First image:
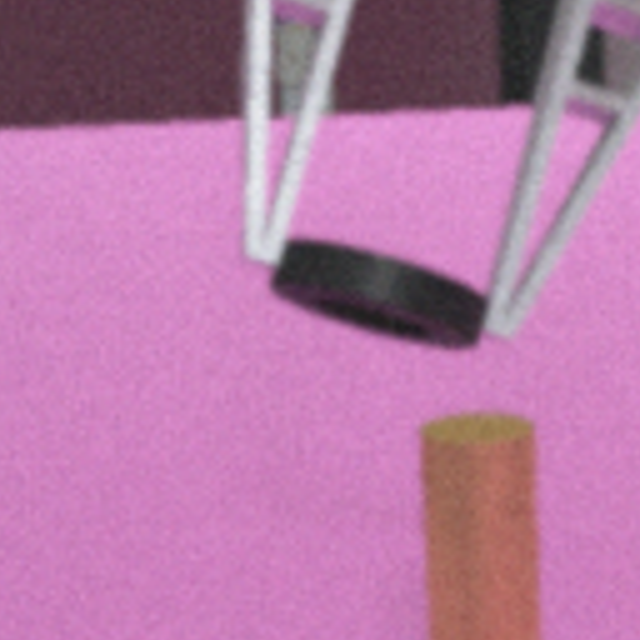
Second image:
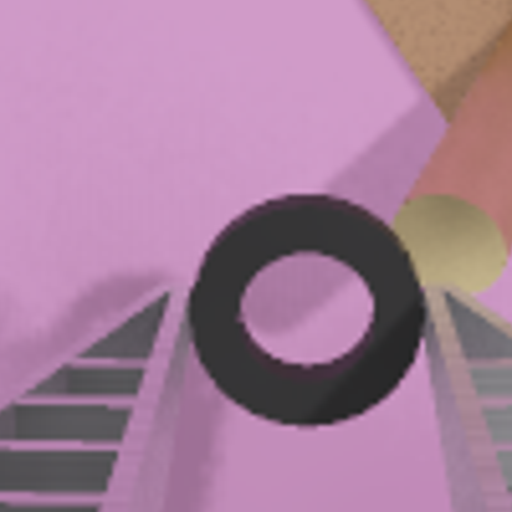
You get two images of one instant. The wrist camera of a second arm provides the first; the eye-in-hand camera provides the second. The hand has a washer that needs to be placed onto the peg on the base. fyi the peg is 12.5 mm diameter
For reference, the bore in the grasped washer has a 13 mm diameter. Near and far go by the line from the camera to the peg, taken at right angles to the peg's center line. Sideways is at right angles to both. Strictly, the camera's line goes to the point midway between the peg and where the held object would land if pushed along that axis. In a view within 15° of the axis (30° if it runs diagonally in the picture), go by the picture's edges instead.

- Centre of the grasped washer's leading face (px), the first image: (373, 318)
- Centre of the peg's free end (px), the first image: (477, 427)
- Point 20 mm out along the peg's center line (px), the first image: (470, 240)
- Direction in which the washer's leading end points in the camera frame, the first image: [-0.26, 0.96, -0.06]
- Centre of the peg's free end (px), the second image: (447, 246)
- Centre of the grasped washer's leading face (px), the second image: (307, 303)
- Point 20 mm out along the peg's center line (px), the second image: (385, 361)
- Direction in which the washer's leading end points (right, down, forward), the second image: [0.00, -0.16, 0.99]
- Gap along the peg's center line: 1.26 cm
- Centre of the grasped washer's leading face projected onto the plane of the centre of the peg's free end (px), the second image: (350, 235)
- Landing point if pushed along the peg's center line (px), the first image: (379, 436)

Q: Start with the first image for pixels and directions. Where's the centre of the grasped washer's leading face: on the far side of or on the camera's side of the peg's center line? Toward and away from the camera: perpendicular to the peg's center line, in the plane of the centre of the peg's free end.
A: Camera's side

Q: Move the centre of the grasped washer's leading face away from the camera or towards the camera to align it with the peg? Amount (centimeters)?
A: 0.21 cm away

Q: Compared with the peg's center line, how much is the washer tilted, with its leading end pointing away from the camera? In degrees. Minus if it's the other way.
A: -22

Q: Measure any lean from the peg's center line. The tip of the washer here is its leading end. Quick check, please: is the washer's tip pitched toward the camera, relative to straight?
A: Yes

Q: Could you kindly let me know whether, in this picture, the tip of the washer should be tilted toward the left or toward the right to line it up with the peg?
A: The tip should be tilted toward the right.
